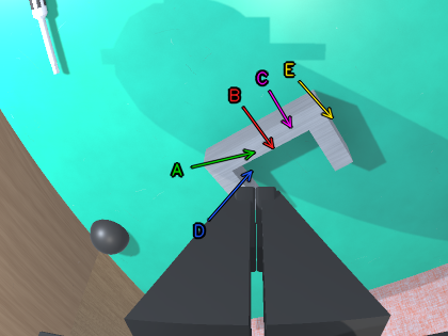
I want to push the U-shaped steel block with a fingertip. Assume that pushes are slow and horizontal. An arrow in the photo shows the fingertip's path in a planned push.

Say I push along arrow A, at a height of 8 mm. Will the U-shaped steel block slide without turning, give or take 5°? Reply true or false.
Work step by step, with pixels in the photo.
The push goes from (191, 167) to (253, 152).
In the photo, it goes mostly right.
The center of mass is at (272, 148).
The push's line passes through the center of mass.
Pushing right, through the center of mass, slides it with almost no turn.
Answer: true
